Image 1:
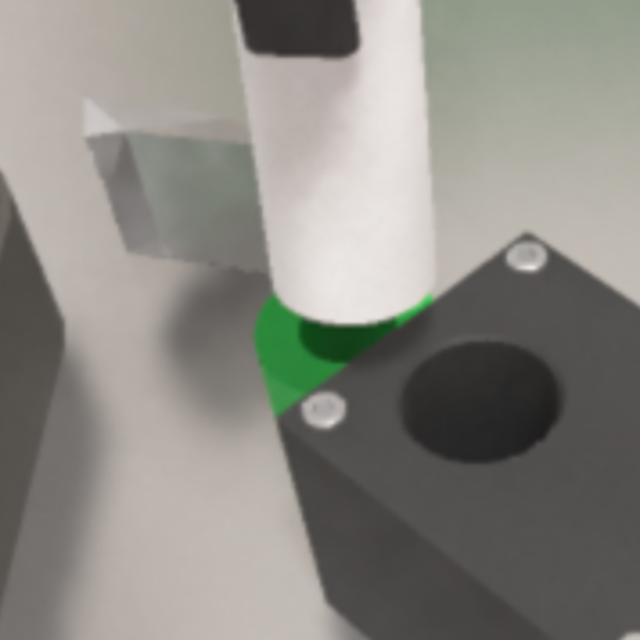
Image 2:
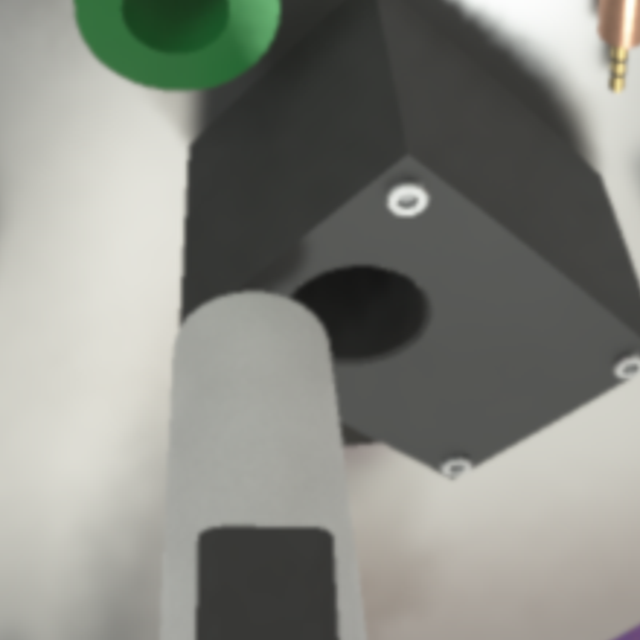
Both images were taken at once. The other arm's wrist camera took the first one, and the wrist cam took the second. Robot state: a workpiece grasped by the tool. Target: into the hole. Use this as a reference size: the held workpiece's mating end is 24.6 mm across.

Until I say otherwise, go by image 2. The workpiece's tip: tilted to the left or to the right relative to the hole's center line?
Left
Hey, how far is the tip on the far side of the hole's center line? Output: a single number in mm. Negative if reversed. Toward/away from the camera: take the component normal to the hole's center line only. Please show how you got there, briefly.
Image 2: tip at x=250, y=351, hole at x=356, y=317
Image 1: tip at x=356, y=281, hole at x=480, y=397
Let g be the gap along the axis, d the offset away from image 2's camera, and s the offset to the right in image 2
s ≈ -17.9 mm
In image 2 it looks 3.6 mm out along the axis: 0.76 g + 0.65 d + 0.04 s = 3.6
In image 1 it looks 19.7 mm out along the axis: 0.64 g - 0.77 d - 0.06 s = 19.7
Solving: g = 15.4 mm, d = -11.4 mm
=> -11.4
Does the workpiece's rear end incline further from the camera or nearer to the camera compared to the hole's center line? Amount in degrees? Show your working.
If it were straight, the workpiece would be seen about 51° from end-on
It's seen about 39° from end-on
Its rear end leans 51 - 39 = 12° nearer to the camera, so its tip points further from the camera
=> 12° nearer
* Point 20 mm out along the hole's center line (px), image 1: x=471, y=310
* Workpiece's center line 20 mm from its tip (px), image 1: x=344, y=167
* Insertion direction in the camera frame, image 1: [-0.03, 0.62, 0.79]
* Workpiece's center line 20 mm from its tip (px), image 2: x=254, y=440
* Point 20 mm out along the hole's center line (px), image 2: x=365, y=410
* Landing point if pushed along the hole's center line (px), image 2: x=249, y=280
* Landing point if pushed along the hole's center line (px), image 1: x=368, y=347
